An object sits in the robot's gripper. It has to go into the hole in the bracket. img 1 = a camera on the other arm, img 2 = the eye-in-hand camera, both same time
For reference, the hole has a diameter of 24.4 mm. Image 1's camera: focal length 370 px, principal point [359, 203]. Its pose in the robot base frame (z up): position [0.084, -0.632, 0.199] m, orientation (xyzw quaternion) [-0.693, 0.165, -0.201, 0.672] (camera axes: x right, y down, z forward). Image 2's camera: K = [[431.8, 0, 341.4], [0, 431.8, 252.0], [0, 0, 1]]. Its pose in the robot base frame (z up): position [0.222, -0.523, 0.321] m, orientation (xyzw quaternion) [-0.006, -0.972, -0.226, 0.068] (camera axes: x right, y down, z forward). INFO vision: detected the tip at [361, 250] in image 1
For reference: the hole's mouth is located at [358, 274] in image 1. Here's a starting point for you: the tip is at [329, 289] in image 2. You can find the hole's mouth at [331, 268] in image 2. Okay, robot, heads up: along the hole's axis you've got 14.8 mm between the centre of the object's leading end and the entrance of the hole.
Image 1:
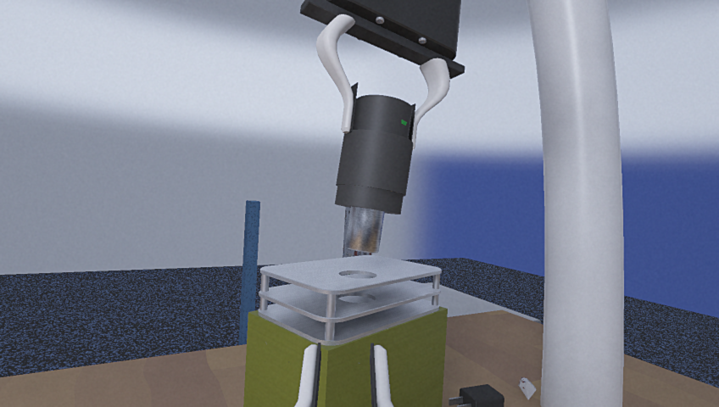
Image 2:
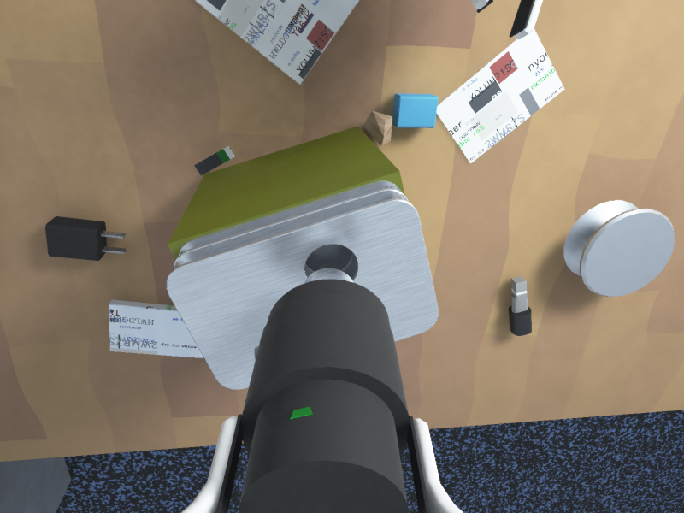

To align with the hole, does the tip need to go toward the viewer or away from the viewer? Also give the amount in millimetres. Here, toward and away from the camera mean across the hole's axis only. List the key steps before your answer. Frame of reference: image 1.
Image 1: tip at [361, 250], hole at [358, 274]
Image 2: tip at [329, 289], hole at [331, 268]
Let g be the gap along the axis, d the offset away from image 1's camera, and s the offset to the right in image 1
s ≈ 1.3 mm
In image 1 it looks 15.2 mm out along the axis: 0.98 g + 0.2 d = 15.2
In image 2 it looks -3.2 mm across the axis (right is positive): -0.68 d - 0.73 s = -3.2
Solving: g = 14.8 mm, d = 3.3 mm
=> 3.3 mm toward

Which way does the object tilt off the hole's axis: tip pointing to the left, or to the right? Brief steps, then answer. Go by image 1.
Tip at [361, 250]
50 mm back along its center line: [373, 173]
If it were straight, that would be at [365, 172]
The difference has a component of 7.6 px to the right
At about 1.55 px/mm, that's 7.6 / 1.55 = 4.9 mm
Its back end leans asin(4.9 / 50) = 6° that way, so its tip points to the left
=> left

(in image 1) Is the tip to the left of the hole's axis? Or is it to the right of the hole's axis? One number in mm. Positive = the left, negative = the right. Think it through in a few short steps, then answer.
Tip at [361, 250], hole at [358, 274]
Gap along the axis ≈ 14.8 mm
Pushed straight in, it lands at [360, 273]
Its miss has a component of 2.1 px to the right
Scale that way ≈ 1.57 px/mm
Offset = 2.1 / 1.57 = 1.3 mm
=> -1.3

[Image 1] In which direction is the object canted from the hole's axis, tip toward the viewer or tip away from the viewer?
toward

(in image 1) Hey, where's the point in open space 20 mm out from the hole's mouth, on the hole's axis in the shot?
[359, 242]

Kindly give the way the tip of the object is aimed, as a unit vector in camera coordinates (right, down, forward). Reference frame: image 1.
[-0.15, 0.99, -0.05]

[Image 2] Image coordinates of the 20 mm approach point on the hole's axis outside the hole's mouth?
[337, 291]

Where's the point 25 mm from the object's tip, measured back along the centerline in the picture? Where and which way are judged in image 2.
[328, 325]

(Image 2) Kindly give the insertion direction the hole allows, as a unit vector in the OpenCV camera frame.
[-0.13, -0.44, 0.89]

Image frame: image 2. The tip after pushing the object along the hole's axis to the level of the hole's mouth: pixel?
[325, 272]
